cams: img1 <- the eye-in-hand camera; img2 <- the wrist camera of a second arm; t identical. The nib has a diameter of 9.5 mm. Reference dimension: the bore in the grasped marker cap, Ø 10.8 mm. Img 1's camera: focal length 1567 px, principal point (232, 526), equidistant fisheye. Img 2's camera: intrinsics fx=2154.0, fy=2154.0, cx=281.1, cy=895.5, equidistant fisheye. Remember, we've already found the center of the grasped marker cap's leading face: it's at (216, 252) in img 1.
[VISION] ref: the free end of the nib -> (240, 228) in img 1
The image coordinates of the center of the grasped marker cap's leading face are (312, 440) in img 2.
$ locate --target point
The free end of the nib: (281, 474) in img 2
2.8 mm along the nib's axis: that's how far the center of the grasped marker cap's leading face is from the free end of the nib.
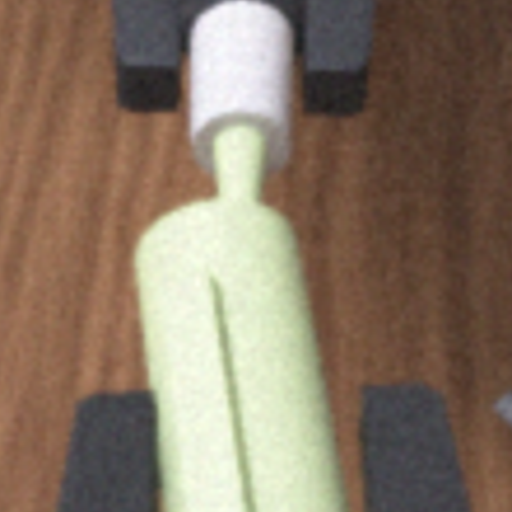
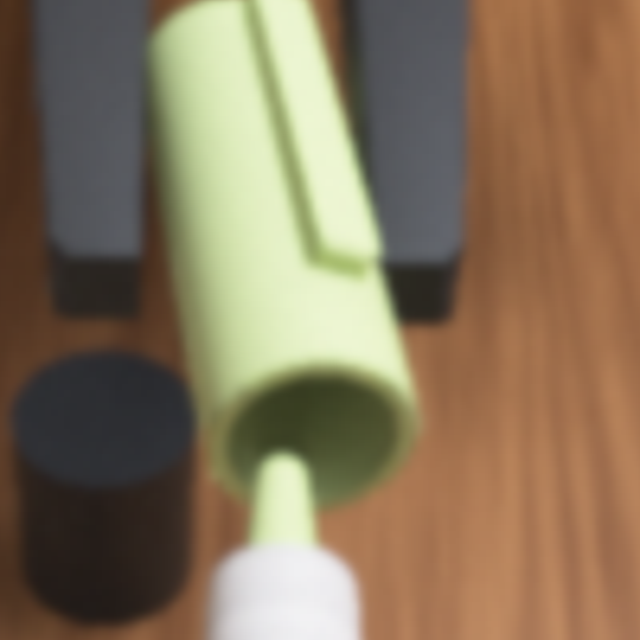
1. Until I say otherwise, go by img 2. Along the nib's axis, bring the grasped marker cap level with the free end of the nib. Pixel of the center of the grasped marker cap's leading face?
(313, 473)
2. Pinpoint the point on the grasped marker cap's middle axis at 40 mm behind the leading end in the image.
(231, 85)
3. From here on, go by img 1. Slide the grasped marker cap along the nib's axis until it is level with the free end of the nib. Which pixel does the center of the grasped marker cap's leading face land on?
(217, 227)
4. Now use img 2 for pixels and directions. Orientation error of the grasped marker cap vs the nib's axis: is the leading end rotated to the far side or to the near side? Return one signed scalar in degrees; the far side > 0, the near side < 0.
-2
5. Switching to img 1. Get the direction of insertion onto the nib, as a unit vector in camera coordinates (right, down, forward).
[0.01, -0.84, 0.54]
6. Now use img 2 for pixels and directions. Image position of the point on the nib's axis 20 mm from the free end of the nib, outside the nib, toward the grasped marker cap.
(281, 261)
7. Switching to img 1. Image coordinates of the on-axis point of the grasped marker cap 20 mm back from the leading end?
(248, 458)
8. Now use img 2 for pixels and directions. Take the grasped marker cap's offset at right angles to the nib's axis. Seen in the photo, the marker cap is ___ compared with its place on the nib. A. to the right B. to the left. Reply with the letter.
A
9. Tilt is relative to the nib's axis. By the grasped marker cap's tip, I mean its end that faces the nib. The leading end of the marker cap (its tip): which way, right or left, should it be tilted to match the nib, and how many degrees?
Left, 8°
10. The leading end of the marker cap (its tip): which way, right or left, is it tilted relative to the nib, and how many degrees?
Right, 8°
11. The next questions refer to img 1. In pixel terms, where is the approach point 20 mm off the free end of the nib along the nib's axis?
(237, 423)
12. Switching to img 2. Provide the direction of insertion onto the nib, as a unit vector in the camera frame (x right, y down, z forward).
[0.00, 0.84, -0.55]
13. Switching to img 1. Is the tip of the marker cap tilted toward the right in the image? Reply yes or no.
no
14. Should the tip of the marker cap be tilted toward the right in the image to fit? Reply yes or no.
yes
